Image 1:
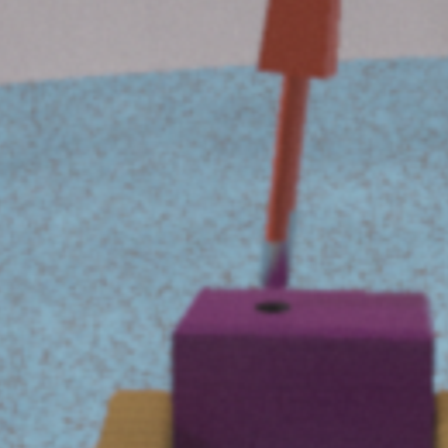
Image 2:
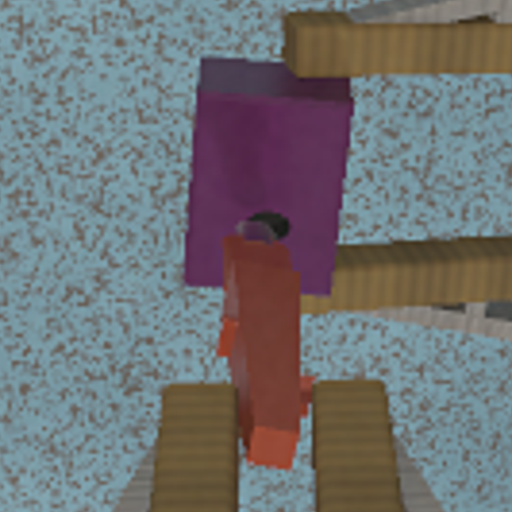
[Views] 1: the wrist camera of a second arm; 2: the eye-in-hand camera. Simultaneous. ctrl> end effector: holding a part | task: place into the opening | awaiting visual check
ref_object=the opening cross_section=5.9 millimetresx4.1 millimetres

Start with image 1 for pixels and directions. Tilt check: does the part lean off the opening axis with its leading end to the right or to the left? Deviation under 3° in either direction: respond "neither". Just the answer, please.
left
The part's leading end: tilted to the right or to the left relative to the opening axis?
left
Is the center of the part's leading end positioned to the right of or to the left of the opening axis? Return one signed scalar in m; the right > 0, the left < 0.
+0.0001
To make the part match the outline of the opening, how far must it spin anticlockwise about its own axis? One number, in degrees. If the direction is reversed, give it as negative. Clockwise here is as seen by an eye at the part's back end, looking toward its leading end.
+7
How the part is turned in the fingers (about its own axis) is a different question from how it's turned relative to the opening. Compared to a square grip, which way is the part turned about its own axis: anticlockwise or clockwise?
clockwise
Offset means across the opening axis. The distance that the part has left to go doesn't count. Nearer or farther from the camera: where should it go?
nearer
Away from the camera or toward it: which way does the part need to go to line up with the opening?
toward
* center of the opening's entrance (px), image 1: (272, 307)
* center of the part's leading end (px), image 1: (274, 283)
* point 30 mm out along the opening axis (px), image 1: (274, 28)
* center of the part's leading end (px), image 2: (255, 232)
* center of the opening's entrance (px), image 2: (268, 226)
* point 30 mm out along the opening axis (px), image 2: (271, 333)
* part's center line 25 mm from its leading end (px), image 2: (260, 301)
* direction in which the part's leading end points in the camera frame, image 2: [-0.07, -0.44, 0.90]
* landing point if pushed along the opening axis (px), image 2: (255, 225)
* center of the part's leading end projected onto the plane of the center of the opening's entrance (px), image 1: (273, 303)
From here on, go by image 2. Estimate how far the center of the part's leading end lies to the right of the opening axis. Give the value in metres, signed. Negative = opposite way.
-0.0017
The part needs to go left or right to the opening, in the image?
Right
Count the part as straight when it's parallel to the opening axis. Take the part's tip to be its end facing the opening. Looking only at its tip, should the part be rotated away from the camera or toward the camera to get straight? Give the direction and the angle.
Toward the camera, 6°
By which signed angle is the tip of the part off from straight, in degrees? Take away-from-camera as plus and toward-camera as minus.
+6°
